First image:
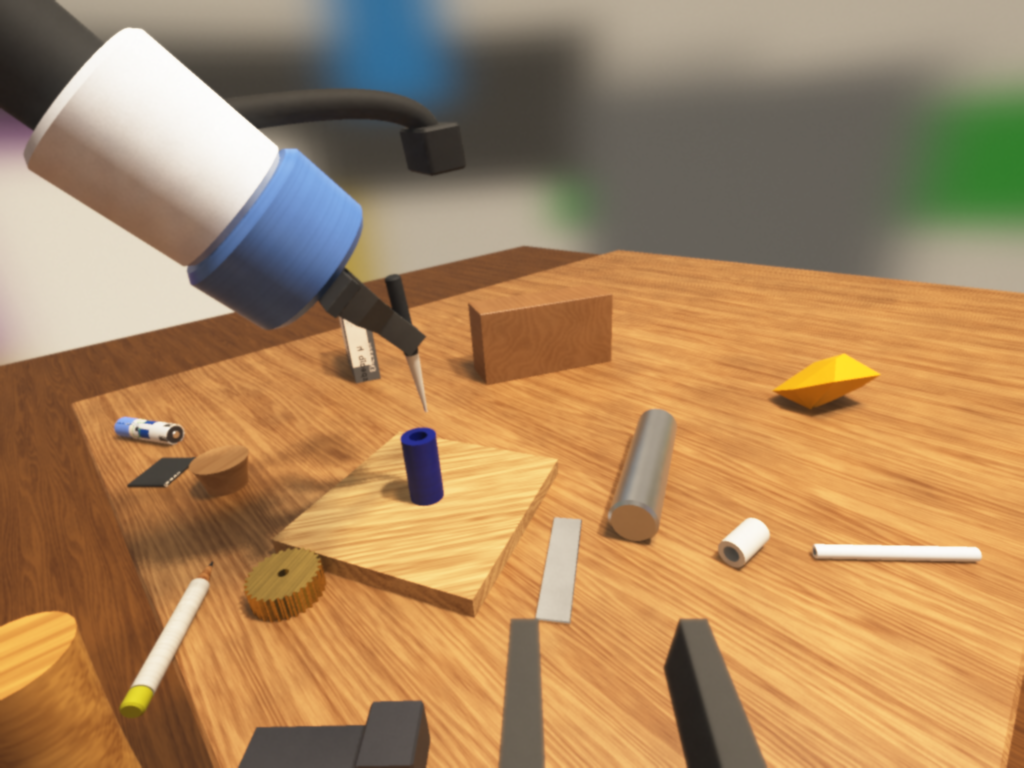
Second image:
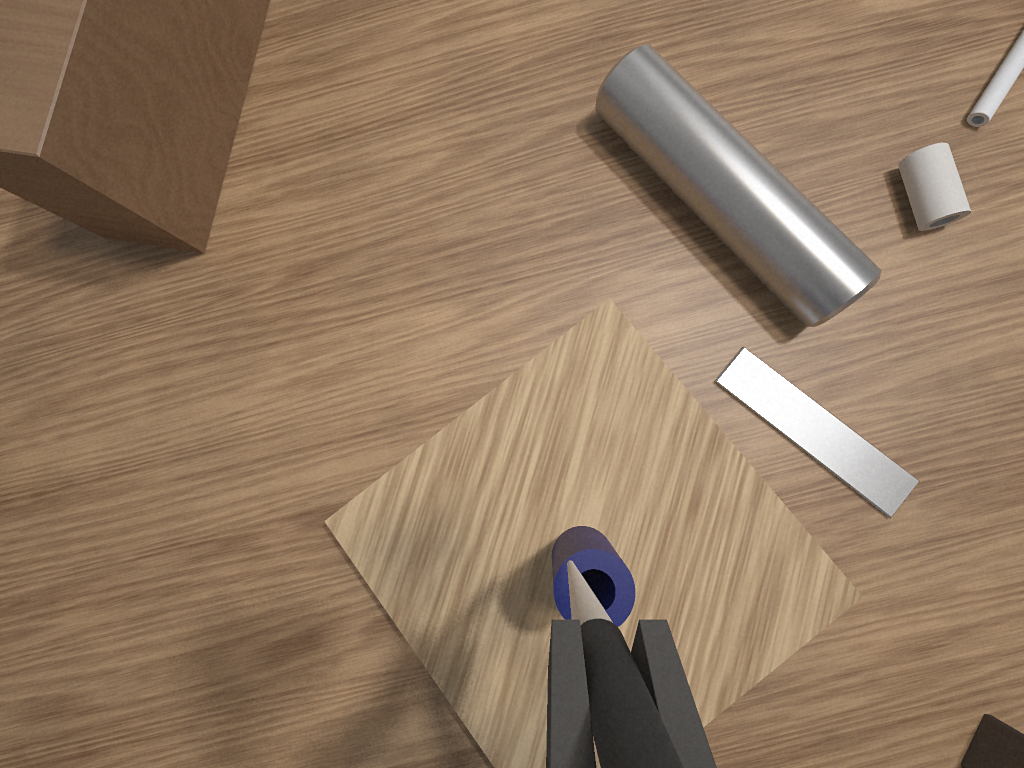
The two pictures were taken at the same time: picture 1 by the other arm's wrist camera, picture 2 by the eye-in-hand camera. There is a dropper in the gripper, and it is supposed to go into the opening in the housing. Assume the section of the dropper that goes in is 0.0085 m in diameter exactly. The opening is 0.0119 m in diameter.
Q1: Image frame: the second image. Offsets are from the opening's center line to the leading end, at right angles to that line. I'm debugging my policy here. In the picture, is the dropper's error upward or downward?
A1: Upward

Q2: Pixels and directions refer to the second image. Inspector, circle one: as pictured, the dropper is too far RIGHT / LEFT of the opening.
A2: Left

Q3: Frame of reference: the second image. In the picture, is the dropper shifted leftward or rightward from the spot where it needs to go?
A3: It's shifted leftward.

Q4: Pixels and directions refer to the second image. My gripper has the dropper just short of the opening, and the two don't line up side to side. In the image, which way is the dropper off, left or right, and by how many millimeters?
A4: Left, 7.1 mm

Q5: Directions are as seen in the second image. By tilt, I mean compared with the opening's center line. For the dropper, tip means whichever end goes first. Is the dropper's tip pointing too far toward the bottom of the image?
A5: No

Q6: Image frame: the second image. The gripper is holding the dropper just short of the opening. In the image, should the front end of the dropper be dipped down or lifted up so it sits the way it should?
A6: down

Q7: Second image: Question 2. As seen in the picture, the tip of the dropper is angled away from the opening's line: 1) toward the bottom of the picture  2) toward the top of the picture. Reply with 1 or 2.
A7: 2

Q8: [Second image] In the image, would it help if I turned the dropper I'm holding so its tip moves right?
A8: Yes

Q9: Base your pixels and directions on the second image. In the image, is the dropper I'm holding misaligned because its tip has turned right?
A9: No
